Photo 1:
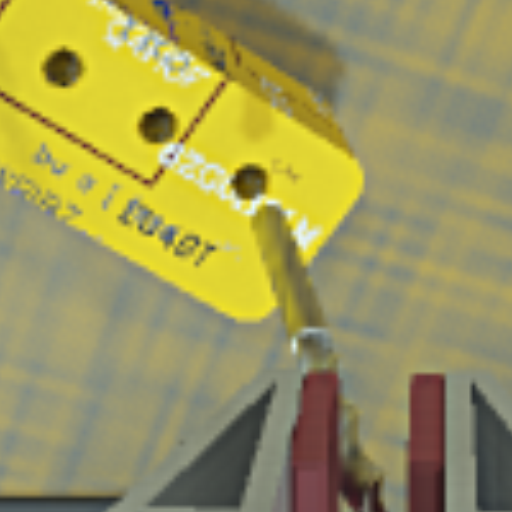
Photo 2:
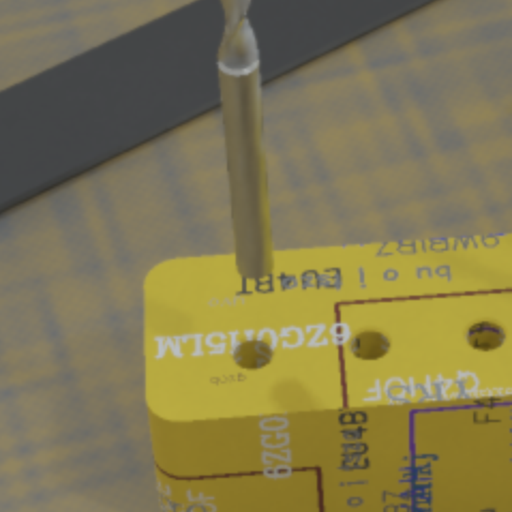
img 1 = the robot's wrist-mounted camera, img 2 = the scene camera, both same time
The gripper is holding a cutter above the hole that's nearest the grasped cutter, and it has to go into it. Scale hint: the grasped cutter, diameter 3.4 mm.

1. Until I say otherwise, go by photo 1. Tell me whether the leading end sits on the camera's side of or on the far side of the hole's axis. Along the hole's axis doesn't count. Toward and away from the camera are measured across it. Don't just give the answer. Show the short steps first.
Photo 1: leading end at [268, 220], hole at [250, 183]
Photo 2: leading end at [255, 268], hole at [252, 352]
Let g be the gap along the axis, d the offset away from photo 1's camera, and s the offset to the right in photo 1
s ≈ 0.4 mm
In photo 1 it looks 3.7 mm out along the axis: 0.4 g + 0.92 d = 3.7
In photo 2 it looks 7.4 mm out along the axis: 0.67 g + 0.46 d - 0.58 s = 7.4
Solving: g = 12.3 mm, d = -1.3 mm
Final answer: camera's side

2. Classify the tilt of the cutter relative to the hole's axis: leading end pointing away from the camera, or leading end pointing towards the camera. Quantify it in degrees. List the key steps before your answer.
If it were straight, the cutter would be seen about 25° from end-on
It's seen about 25° from end-on
Its rear end leans 25 - 25 = 0°
Final answer: 0°

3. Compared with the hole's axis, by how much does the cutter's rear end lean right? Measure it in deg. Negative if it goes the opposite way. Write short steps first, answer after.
Leading end at [268, 220]
30 mm back along its center line: [324, 377]
If it were straight, that would be at [324, 377]
The difference has a component of 0.0 px right
At about 13.16 px/mm, that's 0.0 / 13.16 = 0.0 mm
Its rear end leans asin(0.0 / 30) = 0° that way
Final answer: 0

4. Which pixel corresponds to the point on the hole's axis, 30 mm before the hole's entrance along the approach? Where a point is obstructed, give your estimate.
[299, 321]

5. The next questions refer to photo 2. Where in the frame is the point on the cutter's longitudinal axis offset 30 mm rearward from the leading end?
[234, 14]

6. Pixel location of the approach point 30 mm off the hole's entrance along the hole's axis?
[232, 116]

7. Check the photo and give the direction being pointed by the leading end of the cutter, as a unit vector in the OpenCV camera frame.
[-0.01, 0.74, 0.68]

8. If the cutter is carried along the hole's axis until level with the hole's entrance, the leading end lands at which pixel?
[263, 361]

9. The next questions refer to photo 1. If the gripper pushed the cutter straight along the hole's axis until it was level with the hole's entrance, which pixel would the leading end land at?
[250, 168]

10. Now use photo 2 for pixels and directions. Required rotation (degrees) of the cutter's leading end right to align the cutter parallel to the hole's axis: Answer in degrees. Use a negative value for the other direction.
0

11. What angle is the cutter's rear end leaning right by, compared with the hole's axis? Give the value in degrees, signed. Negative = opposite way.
0
